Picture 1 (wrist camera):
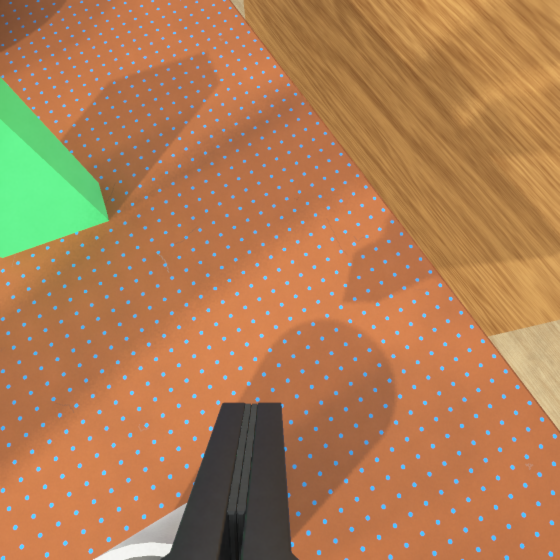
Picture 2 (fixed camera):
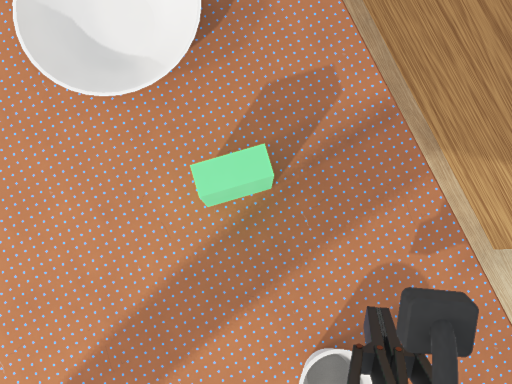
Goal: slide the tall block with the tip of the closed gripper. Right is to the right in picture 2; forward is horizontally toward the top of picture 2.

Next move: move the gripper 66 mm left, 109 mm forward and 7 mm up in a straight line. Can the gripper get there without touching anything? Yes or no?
Yes
